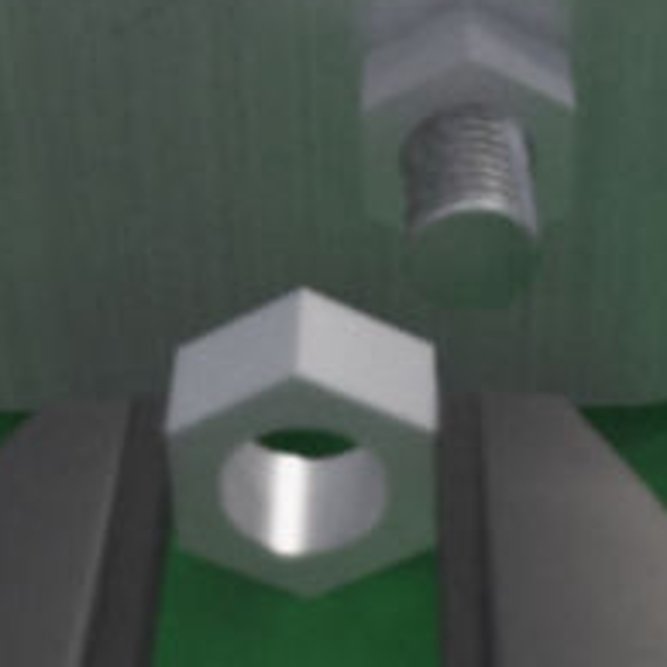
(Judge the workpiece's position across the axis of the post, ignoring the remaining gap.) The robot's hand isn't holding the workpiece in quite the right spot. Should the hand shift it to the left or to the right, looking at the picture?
It should shift it to the right.
